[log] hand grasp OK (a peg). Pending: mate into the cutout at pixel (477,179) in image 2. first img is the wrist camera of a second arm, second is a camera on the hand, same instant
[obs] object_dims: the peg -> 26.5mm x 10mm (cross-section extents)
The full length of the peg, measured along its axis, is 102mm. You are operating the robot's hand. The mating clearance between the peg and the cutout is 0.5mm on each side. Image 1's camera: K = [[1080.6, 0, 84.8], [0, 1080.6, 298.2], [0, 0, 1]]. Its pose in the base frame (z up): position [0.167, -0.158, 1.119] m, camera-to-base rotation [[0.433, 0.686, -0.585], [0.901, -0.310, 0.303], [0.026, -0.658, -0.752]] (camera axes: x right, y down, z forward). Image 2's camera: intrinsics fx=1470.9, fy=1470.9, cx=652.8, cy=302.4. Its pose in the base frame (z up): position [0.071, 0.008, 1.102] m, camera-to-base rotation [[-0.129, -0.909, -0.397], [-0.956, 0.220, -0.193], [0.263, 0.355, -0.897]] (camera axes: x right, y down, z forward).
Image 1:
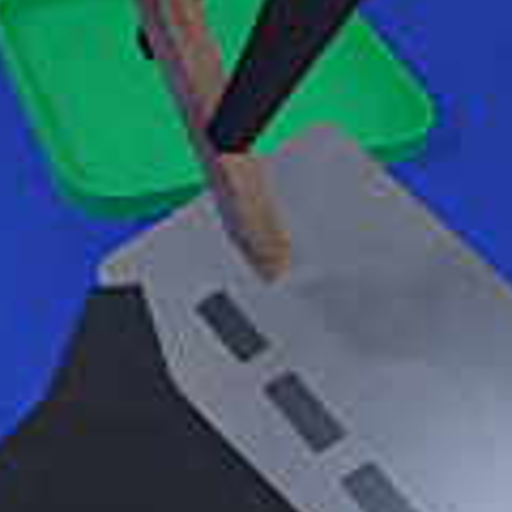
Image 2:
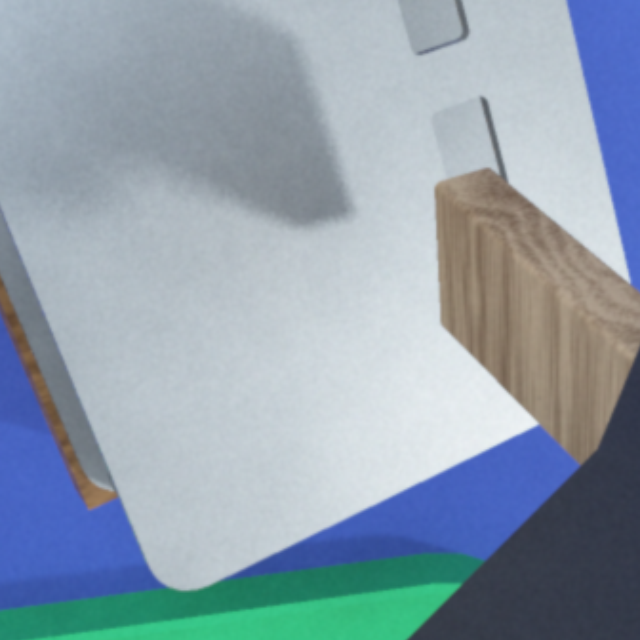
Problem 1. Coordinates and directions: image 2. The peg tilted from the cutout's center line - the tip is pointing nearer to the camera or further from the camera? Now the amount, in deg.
11.1° nearer

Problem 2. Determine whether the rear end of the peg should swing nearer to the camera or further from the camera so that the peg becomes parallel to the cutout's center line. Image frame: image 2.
nearer
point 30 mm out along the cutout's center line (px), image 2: (563, 214)
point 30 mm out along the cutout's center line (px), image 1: (217, 274)
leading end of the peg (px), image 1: (262, 254)

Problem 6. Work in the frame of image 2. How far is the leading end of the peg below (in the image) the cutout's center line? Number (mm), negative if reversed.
11.0

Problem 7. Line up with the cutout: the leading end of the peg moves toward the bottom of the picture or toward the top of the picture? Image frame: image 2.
up
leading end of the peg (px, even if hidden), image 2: (463, 246)
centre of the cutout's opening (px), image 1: (231, 325)
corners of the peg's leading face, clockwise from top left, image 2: (436, 183), (484, 169), (487, 304), (442, 319)
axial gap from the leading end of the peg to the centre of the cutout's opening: 24.9 mm
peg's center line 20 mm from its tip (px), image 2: (531, 309)

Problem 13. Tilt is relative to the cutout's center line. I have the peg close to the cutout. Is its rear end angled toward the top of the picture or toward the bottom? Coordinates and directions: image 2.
Bottom

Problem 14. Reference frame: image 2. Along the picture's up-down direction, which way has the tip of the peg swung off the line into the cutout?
Upward

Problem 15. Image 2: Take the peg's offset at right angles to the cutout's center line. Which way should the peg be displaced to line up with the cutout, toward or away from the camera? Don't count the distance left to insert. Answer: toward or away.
away

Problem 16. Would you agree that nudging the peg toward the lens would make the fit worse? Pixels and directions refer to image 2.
Yes
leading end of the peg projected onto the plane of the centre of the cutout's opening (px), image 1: (270, 297)
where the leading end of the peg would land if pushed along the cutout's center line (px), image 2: (398, 214)

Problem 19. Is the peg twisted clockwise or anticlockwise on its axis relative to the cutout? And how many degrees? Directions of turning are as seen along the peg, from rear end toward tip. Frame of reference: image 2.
6.0° clockwise
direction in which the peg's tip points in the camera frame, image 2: [-0.58, -0.48, 0.66]
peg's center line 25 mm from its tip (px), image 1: (238, 192)

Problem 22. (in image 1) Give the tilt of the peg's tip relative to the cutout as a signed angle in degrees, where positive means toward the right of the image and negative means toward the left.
+6.7°
